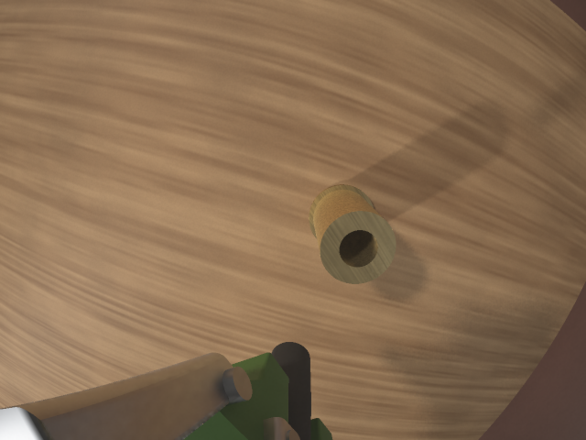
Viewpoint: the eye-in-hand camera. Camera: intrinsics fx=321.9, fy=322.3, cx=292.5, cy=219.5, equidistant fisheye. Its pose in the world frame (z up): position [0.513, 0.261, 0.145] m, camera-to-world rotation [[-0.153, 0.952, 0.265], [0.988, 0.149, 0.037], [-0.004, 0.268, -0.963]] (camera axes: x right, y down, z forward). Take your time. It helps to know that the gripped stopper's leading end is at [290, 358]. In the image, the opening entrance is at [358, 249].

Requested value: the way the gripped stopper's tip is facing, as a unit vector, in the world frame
[0.12, 0.09, -0.99]

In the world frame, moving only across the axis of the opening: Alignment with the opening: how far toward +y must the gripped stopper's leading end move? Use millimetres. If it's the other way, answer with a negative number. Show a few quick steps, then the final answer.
Move to the right ≈ 27.5 mm, along [-0.35, 0.93, 0.00]
Move away from the viewer ≈ -17.3 mm, along [0.93, 0.35, 0.00]
y: 27.5 × 0.93 + -17.3 × 0.35 = 19.5 mm
Final answer: 19.5

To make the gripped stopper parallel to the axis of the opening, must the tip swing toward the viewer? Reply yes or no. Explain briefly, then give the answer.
If it were straight, the gripped stopper would be seen about 40° from end-on
It's seen about 33° from end-on
Its back end leans 40 - 33 = 7° toward the viewer, so its tip points away from the viewer
Final answer: yes

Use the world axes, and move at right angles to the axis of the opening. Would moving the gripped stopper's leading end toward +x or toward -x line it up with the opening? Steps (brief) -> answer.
Move to the right ≈ 27.5 mm, along [-0.35, 0.93, 0.00]
Move away from the viewer ≈ -17.3 mm, along [0.93, 0.35, 0.00]
x: 27.5 × -0.35 + -17.3 × 0.93 = -25.7 mm
Final answer: -x

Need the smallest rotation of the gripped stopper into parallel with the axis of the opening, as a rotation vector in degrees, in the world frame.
[-5, 7, 0]

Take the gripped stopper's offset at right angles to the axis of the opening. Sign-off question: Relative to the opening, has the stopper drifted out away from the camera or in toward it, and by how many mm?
Out away from the camera, 17.3 mm

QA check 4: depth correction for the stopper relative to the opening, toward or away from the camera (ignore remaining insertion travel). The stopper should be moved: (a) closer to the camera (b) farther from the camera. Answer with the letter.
a
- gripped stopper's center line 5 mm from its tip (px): [288, 368]
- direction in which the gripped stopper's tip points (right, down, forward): [0.08, -0.14, 0.99]
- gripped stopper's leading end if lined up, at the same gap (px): [379, 289]
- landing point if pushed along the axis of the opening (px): [291, 306]
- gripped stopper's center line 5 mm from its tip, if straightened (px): [290, 369]
